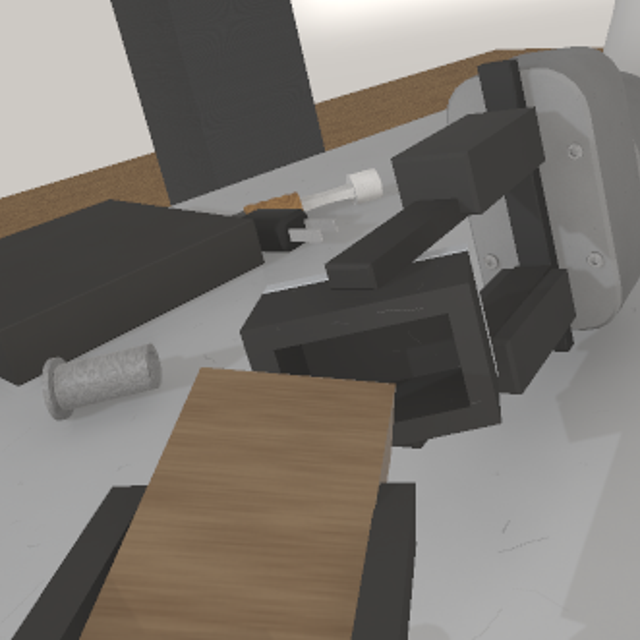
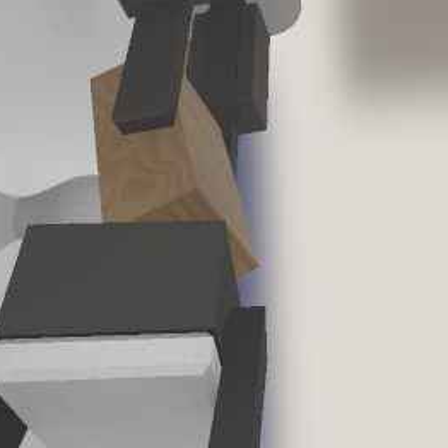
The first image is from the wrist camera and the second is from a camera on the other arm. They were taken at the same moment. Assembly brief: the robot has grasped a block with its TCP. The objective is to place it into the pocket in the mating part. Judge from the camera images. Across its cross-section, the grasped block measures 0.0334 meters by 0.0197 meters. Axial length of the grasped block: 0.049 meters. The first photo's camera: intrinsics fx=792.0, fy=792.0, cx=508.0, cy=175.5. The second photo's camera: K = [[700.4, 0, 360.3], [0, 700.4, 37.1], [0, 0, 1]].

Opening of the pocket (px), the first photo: (374, 378)
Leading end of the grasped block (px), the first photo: (300, 411)
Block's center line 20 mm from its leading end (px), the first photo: (272, 510)
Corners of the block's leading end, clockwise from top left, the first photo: (205, 367), (392, 383), (388, 452), (214, 437)
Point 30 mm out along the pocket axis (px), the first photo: (353, 472)
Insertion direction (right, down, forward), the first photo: [-0.06, -0.26, 0.96]
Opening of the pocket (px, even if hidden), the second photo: (151, 287)
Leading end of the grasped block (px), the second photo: (187, 251)
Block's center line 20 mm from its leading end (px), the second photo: (174, 182)
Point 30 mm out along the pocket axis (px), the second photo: (173, 155)
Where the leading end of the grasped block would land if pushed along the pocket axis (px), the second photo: (179, 313)
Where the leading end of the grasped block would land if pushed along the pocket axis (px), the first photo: (314, 374)

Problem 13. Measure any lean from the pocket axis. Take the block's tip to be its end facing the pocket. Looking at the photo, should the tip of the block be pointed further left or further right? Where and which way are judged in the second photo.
It should be pointed further left.

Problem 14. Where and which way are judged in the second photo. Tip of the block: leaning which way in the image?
Right

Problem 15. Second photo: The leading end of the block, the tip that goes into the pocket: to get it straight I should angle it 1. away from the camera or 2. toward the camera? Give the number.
1

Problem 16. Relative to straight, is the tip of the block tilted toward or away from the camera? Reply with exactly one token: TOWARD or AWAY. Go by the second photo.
TOWARD

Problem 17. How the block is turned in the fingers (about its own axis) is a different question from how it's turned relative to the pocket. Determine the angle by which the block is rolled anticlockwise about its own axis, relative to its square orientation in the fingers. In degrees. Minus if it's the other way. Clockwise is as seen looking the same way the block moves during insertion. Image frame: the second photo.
-5

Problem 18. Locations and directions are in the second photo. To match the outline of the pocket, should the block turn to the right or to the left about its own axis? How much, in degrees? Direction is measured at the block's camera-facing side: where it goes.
18° right

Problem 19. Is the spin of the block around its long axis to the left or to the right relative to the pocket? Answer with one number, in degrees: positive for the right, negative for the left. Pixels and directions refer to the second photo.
-18

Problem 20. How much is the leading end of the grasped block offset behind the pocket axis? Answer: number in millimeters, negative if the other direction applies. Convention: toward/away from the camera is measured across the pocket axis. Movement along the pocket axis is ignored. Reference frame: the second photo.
10.1

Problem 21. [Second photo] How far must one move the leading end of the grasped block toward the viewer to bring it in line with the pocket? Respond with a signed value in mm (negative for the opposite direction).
10.1

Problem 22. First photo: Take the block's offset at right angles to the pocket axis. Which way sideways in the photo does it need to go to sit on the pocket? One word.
right

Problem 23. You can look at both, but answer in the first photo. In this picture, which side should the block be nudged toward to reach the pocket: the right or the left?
It should be nudged toward the right.
